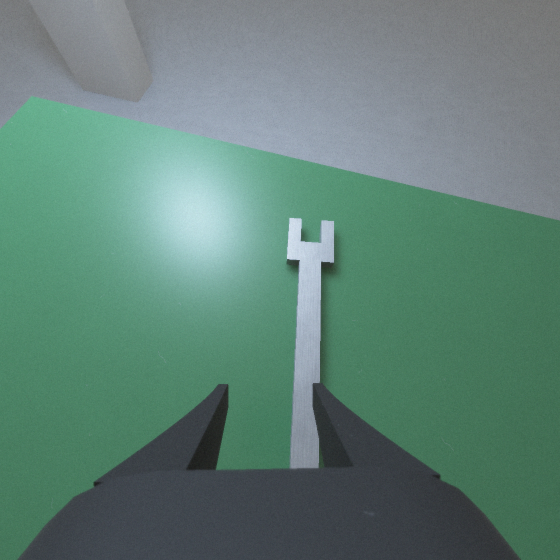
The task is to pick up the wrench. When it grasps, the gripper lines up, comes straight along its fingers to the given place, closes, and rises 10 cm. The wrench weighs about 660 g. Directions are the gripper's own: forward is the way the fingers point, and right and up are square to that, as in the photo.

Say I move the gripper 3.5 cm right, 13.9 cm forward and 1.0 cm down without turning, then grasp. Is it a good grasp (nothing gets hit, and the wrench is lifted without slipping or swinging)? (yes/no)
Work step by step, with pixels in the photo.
Open fingertips: (288, 326) and (327, 326)
Their height above the table: 0.9 cm
Way in: clear.
The fingers overlap it by 0.7 cm from their tips.
Width at the pads: 2.2 cm
Once gripped, the pads press on it about 5° from head-on.
Weight: about 660 g
Center of mass: (307, 328)
The pads can hold that.
Answer: yes
